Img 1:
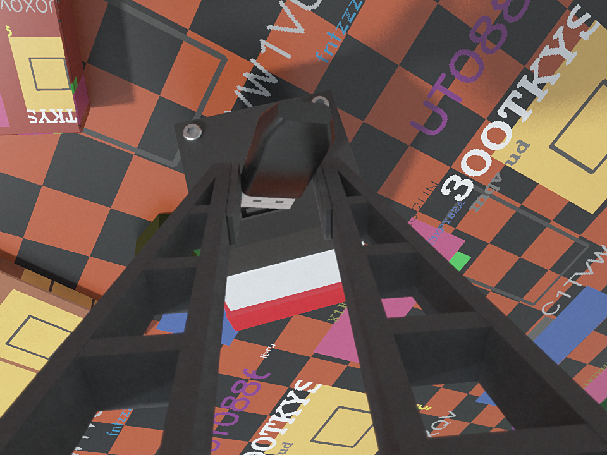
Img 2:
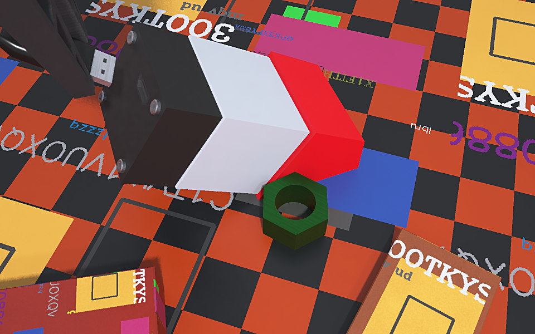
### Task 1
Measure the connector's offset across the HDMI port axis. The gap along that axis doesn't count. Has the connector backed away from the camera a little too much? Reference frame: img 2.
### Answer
No
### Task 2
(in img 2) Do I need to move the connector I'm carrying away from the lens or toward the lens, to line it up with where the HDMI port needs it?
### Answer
I need to move it away from the lens.
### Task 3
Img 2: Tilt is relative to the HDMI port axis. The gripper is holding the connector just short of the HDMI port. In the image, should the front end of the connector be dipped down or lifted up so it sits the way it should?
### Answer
up
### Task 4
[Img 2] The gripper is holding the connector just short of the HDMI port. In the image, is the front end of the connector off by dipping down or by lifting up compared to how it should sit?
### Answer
down
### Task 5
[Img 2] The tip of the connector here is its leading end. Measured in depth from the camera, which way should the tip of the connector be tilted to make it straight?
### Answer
Away from the camera
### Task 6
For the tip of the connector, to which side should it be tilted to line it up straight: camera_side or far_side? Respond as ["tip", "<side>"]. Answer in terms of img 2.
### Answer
["tip", "far_side"]
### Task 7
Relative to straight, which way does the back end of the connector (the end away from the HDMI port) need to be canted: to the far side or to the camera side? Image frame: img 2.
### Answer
Camera side
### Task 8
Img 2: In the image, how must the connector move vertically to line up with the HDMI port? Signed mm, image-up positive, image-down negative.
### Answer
-4.3 mm
